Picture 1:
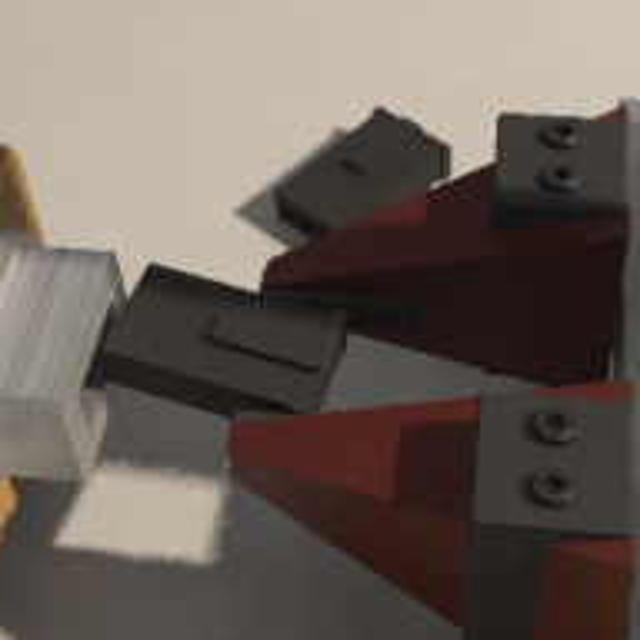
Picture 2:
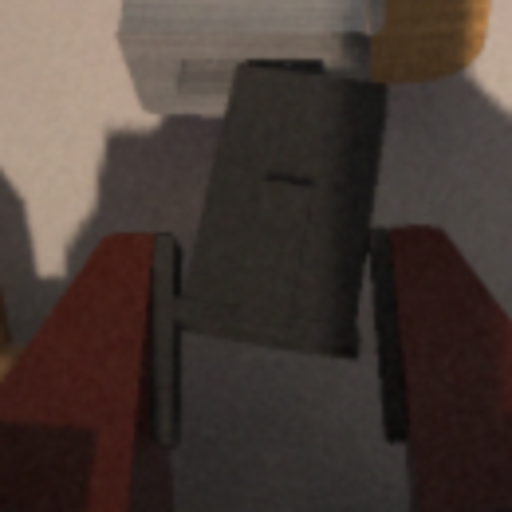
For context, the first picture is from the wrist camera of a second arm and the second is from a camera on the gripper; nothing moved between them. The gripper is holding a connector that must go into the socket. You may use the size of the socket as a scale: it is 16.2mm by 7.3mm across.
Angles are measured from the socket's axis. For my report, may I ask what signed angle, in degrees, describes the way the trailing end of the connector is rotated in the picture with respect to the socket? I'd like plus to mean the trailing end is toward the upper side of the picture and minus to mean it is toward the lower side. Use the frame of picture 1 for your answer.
-12°

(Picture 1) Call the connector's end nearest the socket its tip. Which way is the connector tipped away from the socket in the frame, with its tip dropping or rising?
rising

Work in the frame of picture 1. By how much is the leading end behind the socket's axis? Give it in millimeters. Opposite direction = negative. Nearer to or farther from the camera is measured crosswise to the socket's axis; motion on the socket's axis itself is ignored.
3.7

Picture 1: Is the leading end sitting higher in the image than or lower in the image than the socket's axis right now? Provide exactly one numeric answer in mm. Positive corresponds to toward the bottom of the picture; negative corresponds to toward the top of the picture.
-6.0

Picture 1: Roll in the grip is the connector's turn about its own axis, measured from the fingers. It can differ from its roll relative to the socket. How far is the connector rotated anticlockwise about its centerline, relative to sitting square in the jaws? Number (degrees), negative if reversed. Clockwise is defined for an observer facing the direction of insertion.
1
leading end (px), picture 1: [125, 320]
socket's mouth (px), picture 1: [100, 364]
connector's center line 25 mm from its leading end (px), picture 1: [306, 372]
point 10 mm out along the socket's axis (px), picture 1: [175, 370]
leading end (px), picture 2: [314, 86]
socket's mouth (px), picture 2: [248, 77]
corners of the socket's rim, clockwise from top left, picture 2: [168, 57], [323, 58], [326, 93], [178, 93]
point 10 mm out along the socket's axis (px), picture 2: [244, 159]
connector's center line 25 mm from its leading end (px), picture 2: [270, 314]
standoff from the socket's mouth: 1.8 mm
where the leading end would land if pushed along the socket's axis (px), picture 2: [314, 72]
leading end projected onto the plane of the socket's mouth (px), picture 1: [112, 319]
